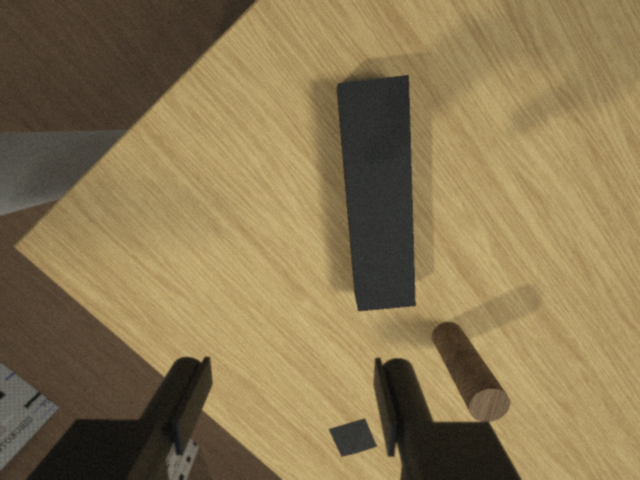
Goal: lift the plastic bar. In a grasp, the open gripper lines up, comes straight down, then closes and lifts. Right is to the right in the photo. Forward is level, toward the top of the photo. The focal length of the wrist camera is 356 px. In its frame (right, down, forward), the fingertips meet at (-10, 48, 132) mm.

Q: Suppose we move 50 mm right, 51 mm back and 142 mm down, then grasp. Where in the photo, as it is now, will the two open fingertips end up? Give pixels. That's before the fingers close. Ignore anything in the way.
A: (332, 306) and (408, 307)

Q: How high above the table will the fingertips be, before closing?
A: 17 mm

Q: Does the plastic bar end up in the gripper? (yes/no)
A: no
